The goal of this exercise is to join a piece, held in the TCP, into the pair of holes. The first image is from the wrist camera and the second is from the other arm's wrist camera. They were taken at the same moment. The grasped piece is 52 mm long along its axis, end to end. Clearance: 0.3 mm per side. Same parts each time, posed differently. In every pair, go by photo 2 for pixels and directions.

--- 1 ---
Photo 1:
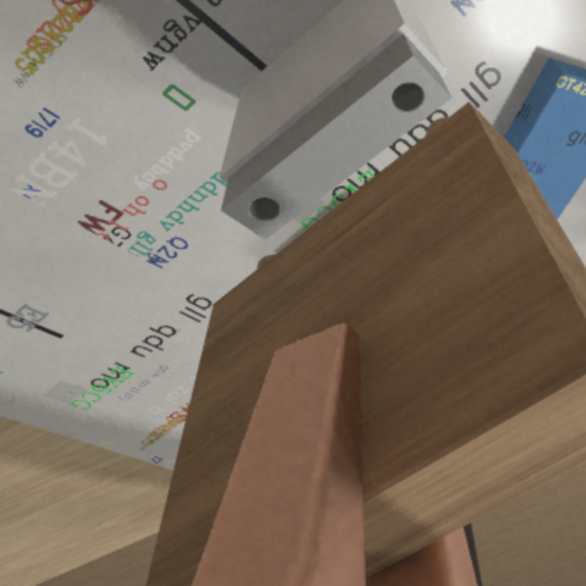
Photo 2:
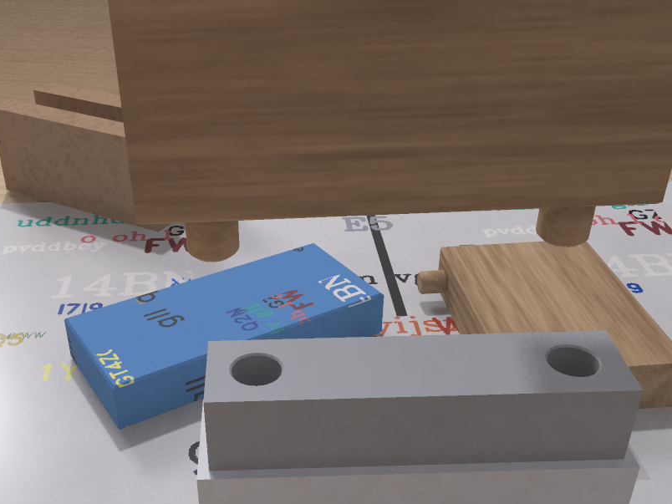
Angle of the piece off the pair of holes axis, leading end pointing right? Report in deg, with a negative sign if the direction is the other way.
0
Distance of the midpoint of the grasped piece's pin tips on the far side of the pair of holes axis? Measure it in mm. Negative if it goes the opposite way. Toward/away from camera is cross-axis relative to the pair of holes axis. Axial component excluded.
-1.3
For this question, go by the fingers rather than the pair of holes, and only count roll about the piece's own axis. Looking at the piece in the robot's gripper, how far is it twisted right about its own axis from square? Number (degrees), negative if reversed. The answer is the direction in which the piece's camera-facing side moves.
11

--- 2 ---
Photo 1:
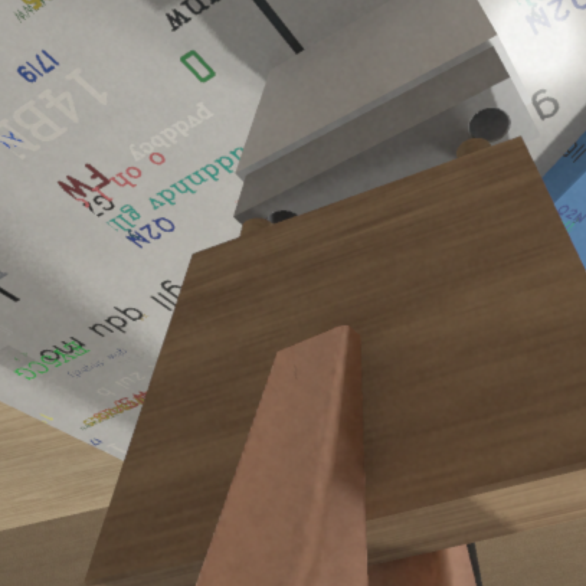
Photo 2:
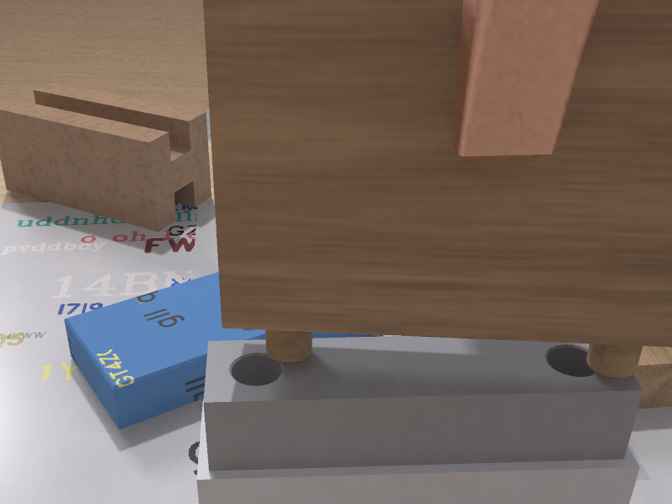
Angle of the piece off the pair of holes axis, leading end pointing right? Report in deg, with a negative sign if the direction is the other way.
0
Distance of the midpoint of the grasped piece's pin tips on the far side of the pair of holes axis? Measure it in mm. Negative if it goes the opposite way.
1.5
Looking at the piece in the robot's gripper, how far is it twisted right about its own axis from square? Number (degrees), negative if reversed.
-7

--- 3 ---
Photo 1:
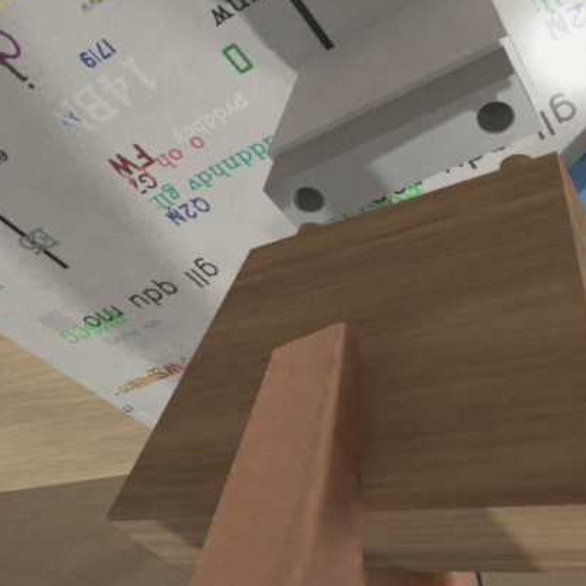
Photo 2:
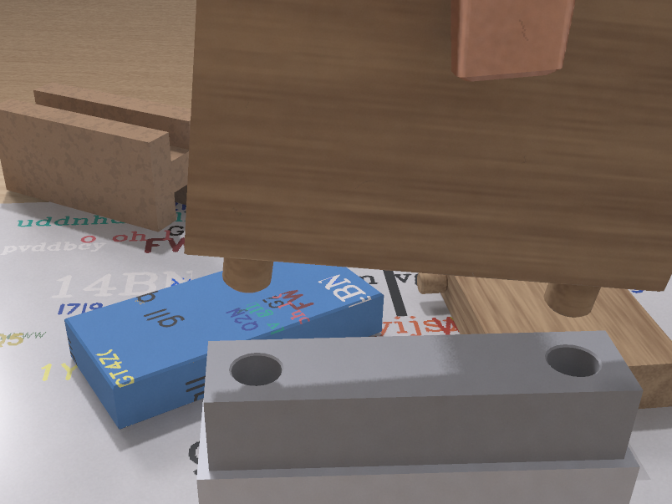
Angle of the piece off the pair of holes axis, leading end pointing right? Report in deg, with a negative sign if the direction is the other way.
-8
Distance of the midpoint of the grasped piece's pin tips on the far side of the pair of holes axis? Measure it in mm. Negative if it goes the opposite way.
2.6
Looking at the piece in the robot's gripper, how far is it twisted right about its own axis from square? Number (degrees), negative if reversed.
1

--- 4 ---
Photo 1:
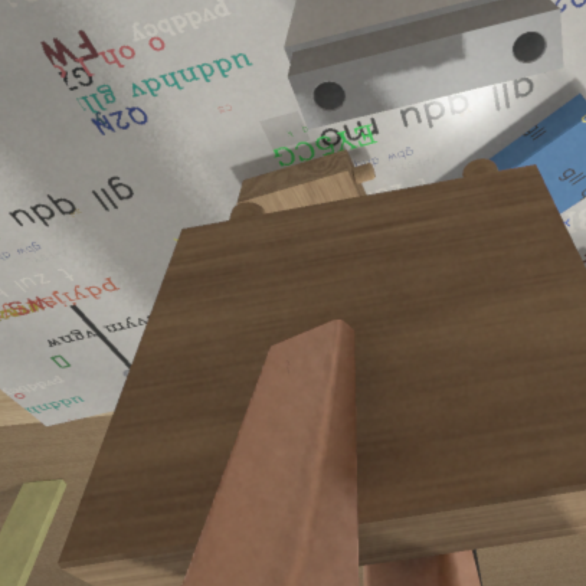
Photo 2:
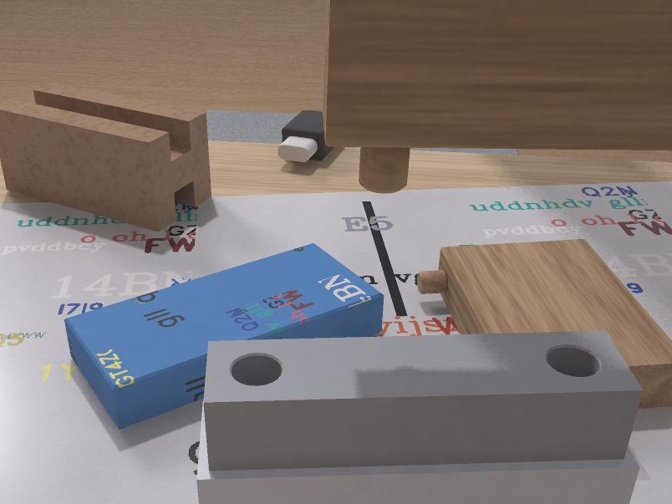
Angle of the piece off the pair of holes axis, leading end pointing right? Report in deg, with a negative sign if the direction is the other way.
0
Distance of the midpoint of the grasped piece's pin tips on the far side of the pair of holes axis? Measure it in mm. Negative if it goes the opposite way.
14.4
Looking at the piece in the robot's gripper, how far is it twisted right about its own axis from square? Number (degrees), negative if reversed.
-20

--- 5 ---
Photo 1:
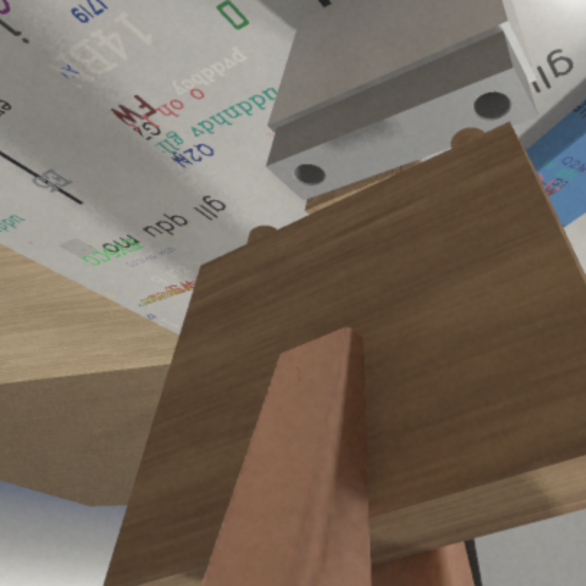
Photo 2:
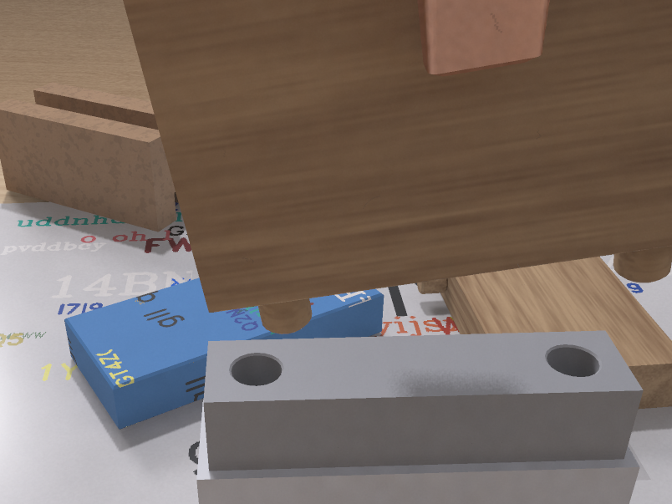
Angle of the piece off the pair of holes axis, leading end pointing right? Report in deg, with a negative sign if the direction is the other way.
7
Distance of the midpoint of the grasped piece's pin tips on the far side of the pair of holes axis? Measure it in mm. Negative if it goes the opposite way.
-3.6
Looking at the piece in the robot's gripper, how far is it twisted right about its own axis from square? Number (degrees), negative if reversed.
-1
